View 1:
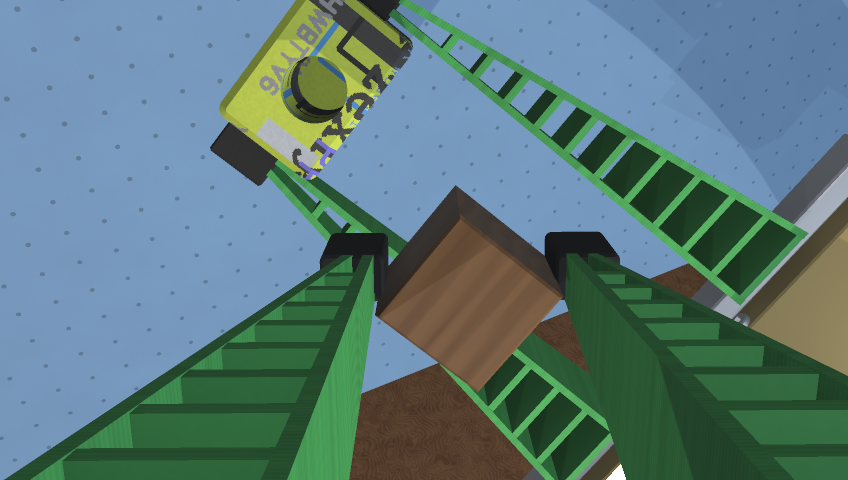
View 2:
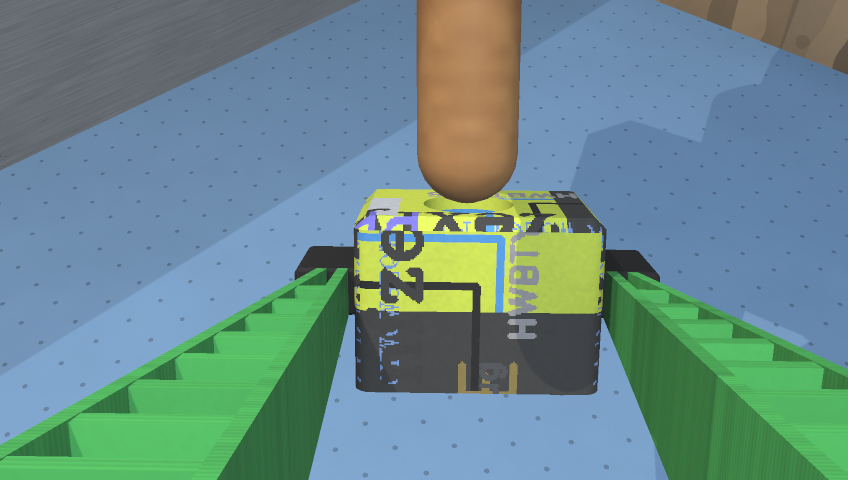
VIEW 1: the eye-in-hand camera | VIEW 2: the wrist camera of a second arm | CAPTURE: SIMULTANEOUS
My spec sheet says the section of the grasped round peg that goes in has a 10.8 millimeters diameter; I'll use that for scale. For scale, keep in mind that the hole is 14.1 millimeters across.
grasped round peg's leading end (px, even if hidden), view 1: [458, 220]
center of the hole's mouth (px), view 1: [313, 90]
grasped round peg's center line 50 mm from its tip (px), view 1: [468, 300]
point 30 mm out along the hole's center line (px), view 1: [292, 105]
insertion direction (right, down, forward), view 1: [-0.01, -0.26, 0.97]
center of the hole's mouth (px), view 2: [468, 203]
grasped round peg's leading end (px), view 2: [466, 201]
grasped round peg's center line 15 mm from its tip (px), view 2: [468, 60]
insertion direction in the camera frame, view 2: [-0.01, 0.97, 0.23]
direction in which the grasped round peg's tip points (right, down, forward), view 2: [0.00, 0.97, 0.23]
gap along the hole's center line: 8.2 mm
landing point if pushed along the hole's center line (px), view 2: [465, 273]
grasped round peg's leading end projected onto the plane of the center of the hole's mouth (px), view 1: [456, 211]
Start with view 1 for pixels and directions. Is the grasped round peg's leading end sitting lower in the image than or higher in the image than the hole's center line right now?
lower
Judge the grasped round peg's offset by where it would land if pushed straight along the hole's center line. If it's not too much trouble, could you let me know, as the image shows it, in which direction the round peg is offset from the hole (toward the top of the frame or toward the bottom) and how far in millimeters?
Toward the bottom of the frame, 26.4 mm
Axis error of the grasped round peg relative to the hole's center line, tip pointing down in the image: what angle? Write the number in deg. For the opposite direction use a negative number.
0
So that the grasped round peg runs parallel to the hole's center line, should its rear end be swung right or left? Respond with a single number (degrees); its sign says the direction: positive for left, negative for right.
0
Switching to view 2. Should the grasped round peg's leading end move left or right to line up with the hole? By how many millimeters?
right, 0.2 mm
